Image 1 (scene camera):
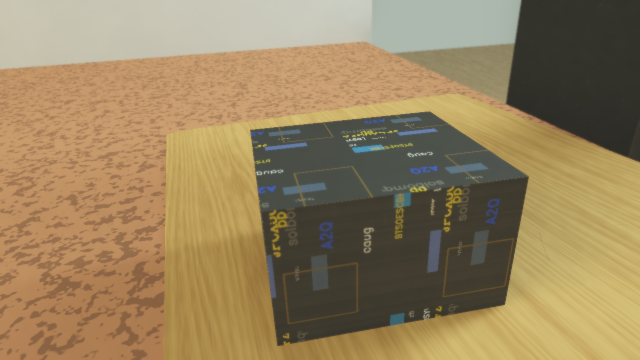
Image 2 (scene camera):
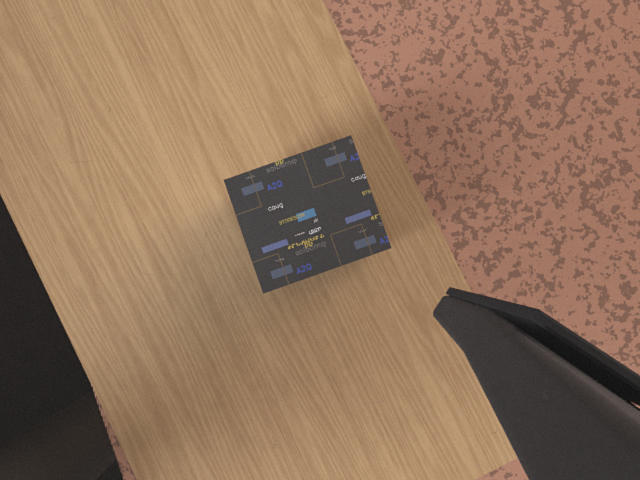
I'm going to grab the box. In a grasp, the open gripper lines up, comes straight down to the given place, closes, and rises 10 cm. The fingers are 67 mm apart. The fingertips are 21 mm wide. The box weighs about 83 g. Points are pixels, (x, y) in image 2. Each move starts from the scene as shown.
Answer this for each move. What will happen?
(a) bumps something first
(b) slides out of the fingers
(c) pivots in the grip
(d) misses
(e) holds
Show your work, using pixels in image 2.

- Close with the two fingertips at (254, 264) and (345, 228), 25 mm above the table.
Way in: a finger hits the box at (344, 210).
Answer: a

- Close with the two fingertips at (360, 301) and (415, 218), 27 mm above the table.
Way in: clear.
The fingers overlap it by 26 mm from their tips.
They meet a corner or a slope.
That's too steep for friction to hold.
Answer: b
